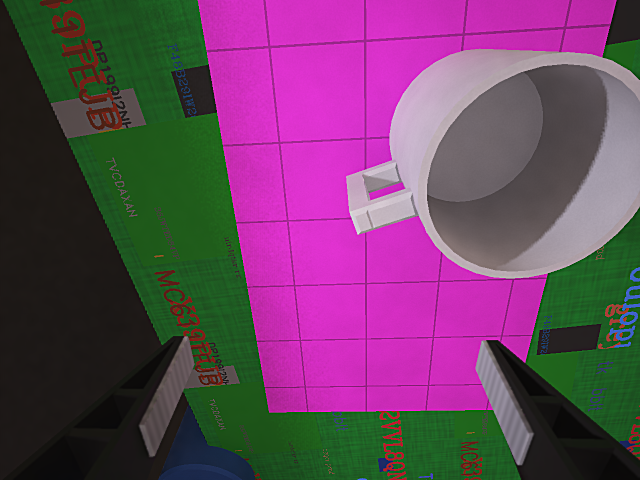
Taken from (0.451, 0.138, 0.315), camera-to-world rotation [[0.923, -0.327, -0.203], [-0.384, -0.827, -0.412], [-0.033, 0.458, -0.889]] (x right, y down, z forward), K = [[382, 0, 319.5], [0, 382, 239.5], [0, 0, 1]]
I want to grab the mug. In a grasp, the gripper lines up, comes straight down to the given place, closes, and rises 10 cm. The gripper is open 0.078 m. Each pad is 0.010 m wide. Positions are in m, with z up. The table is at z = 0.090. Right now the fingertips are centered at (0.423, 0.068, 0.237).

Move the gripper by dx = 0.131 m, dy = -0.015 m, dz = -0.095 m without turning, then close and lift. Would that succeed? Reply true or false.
true

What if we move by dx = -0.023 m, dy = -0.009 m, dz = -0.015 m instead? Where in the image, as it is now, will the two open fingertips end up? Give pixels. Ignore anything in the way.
(160, 357) and (396, 360)

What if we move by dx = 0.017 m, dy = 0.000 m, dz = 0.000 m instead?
(244, 333) and (542, 337)

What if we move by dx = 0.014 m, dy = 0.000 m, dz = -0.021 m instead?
(251, 291) and (501, 293)

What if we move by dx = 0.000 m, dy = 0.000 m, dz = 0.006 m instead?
(183, 367) and (486, 372)
